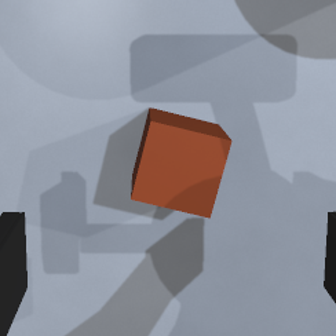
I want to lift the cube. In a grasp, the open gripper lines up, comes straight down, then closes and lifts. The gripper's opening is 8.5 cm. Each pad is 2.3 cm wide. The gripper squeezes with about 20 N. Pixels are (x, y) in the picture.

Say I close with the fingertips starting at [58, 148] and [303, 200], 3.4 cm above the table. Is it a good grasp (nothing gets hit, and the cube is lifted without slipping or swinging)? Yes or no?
No
